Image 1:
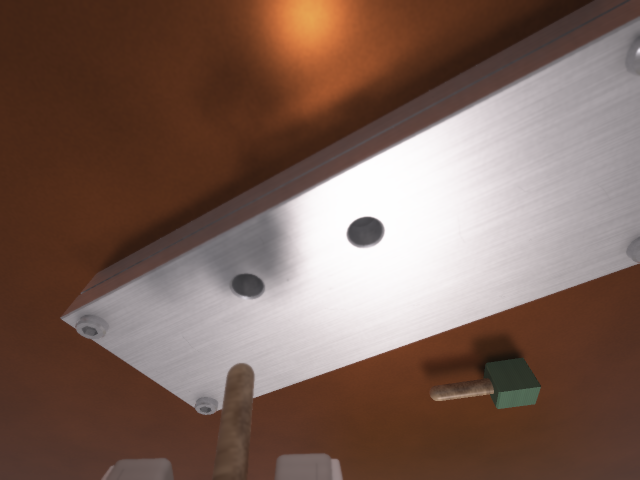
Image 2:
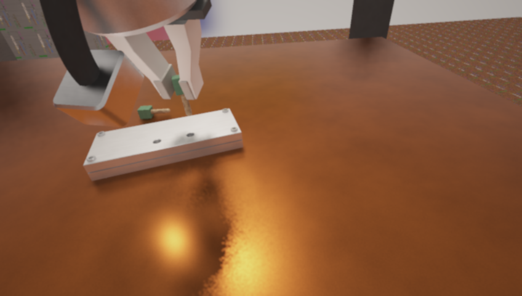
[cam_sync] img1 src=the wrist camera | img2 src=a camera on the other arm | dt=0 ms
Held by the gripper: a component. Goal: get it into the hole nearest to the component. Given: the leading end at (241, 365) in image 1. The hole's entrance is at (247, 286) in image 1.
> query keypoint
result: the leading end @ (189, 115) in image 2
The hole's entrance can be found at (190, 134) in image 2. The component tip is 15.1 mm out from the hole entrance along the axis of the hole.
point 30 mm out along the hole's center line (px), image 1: (216, 424)
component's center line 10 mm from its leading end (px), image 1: (236, 416)
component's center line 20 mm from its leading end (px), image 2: (183, 94)
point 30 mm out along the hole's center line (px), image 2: (182, 104)
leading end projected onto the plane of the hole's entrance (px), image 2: (193, 130)
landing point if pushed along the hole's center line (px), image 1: (252, 309)
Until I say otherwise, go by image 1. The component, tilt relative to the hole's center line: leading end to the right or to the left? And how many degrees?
left, 4°
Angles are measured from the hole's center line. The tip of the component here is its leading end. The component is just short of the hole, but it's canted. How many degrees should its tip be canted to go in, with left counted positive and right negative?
-4°
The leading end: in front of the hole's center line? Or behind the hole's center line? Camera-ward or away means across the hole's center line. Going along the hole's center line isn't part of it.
behind
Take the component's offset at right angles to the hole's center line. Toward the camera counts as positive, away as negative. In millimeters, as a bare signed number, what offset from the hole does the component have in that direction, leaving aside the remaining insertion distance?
-6.9
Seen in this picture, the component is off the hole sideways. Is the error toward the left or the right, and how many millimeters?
Toward the right, 2.2 mm
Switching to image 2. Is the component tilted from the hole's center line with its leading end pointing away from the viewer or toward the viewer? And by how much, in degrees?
toward, 4°
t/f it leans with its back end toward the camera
false
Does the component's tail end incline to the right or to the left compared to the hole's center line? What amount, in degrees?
left, 2°
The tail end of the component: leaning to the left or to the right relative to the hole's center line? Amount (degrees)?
left, 2°
